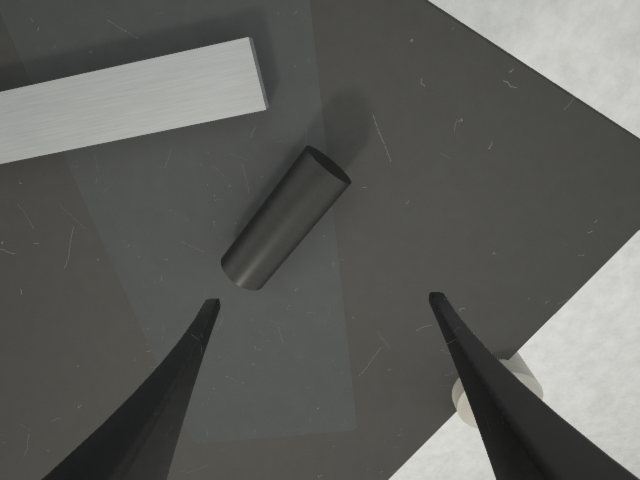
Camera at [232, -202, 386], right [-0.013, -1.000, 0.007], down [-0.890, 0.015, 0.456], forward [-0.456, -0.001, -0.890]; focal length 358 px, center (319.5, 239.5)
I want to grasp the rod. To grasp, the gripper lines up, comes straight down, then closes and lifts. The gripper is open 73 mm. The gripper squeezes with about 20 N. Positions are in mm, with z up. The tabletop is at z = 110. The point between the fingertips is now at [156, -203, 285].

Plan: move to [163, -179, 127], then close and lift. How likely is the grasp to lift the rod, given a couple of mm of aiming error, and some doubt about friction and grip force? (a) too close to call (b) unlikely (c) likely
b

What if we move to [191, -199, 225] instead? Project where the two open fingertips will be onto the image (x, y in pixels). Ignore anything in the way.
[233, 159] and [394, 154]

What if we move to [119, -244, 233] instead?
[332, 299] and [471, 295]

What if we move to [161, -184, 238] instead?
[200, 232] and [359, 228]

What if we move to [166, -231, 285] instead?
[299, 278] and [516, 271]
